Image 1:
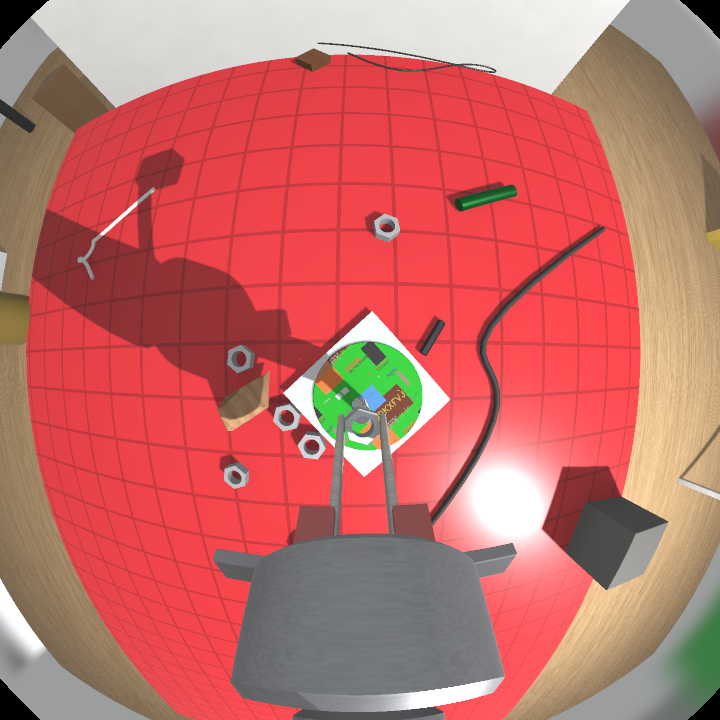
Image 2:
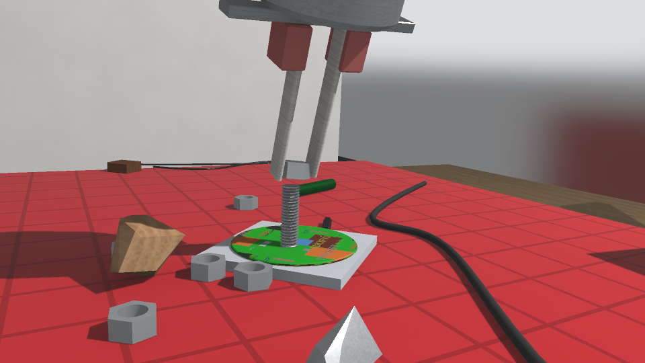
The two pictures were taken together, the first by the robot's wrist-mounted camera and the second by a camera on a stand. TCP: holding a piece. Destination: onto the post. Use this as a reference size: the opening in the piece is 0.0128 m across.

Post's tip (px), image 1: (361,415)
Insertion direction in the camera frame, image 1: [-0.04, -0.03, 1.00]
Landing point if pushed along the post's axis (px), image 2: (292,186)
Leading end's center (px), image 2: (293,177)
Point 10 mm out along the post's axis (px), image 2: (291,170)
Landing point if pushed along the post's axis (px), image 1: (360,421)

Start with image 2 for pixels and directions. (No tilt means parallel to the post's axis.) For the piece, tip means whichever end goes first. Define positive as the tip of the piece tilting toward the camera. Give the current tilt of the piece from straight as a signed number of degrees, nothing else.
3.5
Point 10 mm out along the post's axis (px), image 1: (362,418)

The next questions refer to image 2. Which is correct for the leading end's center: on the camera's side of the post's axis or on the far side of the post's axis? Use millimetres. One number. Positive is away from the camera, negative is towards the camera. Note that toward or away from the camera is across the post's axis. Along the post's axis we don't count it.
-3.8

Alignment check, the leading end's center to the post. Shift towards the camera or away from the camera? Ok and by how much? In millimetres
Away, 3.8 mm
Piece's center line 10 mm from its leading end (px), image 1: (363,426)
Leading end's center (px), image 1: (361,423)
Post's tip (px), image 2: (290,185)
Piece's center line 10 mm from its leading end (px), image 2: (294,161)
